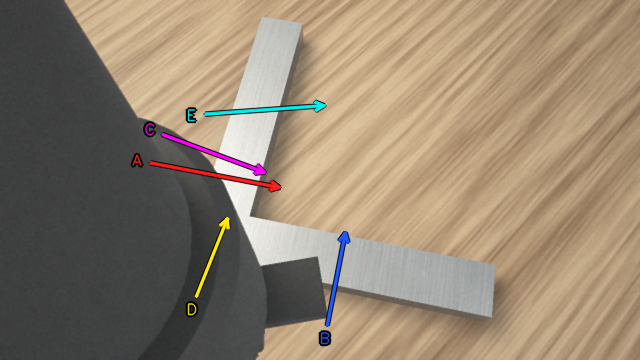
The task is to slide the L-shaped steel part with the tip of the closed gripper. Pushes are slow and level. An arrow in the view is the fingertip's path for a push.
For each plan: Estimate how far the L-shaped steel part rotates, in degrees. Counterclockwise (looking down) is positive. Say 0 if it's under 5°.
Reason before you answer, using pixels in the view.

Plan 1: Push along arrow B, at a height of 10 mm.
Center of mass: [299, 190]
Path: [327, 325] to [345, 233]
Looking along the push, its line passes 26 mm right of the center of mass.
Pushing on the right turns it counterclockwise.
Answer: 16
